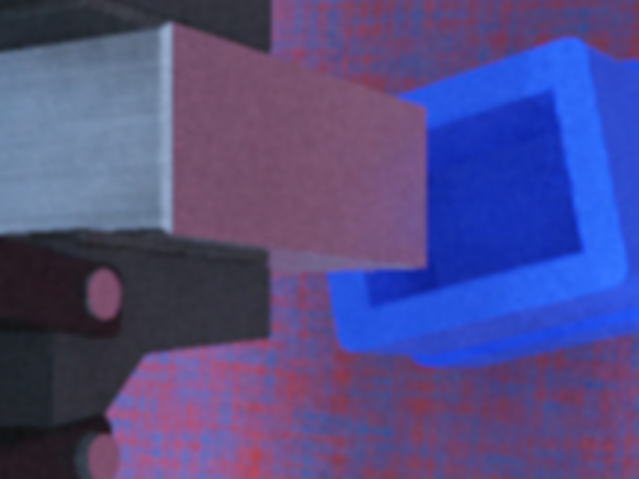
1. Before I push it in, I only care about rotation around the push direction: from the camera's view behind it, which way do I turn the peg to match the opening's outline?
Counterclockwise
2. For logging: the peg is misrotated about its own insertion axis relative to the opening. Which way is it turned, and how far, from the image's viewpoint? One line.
clockwise 12 degrees
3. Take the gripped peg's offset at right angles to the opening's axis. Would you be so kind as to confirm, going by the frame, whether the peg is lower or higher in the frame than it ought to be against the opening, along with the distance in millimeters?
Lower, 3.7 mm
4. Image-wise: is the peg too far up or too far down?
Too far down
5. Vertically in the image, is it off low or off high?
Low
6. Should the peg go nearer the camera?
Yes
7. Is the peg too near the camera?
No
